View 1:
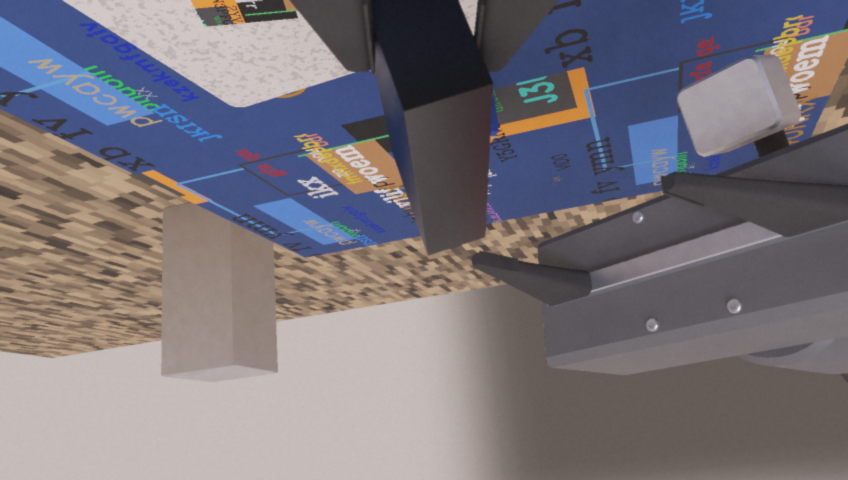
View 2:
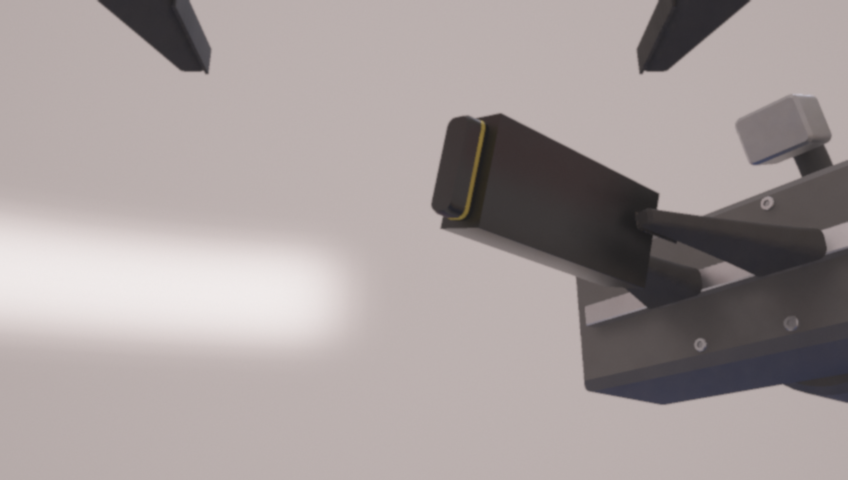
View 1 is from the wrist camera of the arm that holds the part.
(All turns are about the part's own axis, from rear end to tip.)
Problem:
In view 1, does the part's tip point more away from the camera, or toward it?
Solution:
away
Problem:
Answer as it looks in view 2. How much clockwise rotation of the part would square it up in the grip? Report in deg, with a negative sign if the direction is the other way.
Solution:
-18
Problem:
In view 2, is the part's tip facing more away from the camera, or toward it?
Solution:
toward
